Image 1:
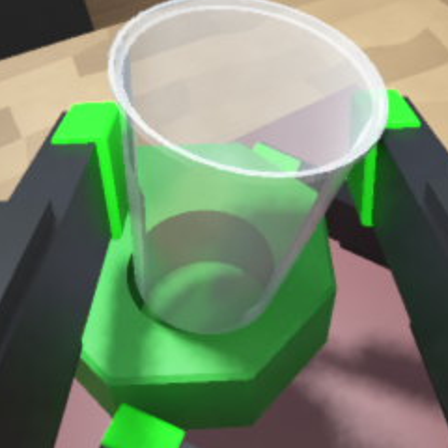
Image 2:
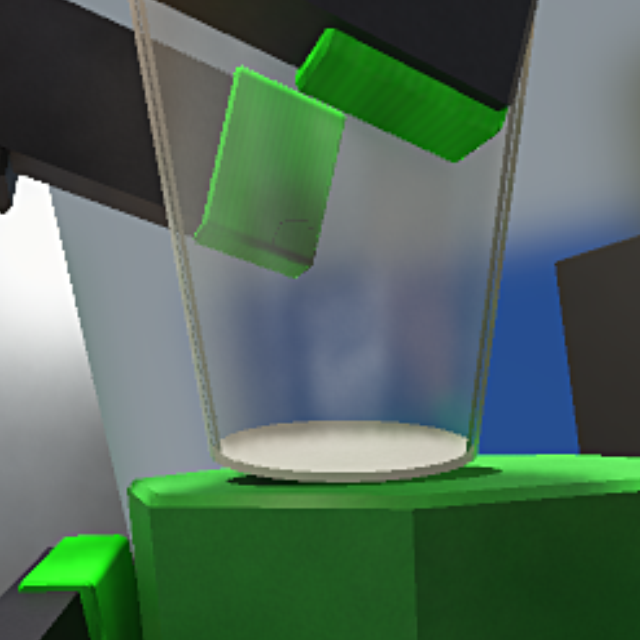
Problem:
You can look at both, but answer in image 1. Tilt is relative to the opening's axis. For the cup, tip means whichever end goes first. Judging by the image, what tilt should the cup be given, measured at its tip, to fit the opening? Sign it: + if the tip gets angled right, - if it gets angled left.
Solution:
10°
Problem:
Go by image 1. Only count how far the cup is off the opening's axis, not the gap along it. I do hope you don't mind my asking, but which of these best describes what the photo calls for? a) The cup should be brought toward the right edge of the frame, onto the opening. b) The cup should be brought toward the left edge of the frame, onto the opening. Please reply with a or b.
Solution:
b
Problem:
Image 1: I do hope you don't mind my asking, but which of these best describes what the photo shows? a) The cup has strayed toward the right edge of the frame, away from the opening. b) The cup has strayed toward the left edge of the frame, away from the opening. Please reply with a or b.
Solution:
a
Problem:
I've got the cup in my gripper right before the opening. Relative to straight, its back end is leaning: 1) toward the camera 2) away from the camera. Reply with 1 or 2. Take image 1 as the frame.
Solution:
1
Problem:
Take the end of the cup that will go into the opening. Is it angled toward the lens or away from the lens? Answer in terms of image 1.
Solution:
Away from the lens
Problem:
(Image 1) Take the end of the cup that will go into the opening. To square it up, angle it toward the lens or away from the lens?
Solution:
Toward the lens
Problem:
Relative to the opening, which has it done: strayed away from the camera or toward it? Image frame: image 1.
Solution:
toward
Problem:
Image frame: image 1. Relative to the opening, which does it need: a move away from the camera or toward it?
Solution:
away
